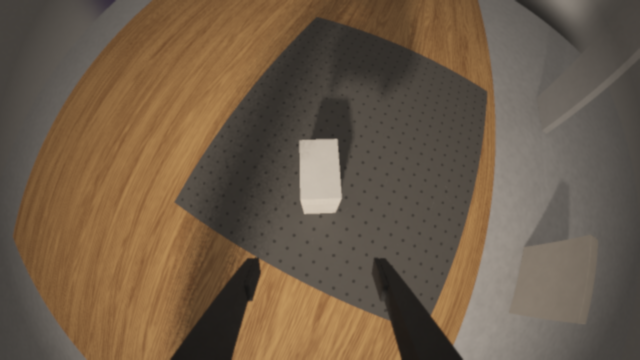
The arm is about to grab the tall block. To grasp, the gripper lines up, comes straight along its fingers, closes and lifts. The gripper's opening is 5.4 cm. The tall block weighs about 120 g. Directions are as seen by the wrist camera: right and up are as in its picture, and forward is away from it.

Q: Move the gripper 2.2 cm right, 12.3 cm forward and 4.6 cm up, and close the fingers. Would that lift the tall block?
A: No

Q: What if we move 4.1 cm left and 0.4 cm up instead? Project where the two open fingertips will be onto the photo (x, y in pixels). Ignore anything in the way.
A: [186, 250] and [287, 258]

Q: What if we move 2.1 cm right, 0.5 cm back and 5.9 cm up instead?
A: [302, 138] and [420, 141]

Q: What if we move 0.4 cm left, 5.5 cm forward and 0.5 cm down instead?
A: [273, 244] and [350, 244]

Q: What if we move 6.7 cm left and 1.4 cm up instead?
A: [148, 227] and [233, 235]
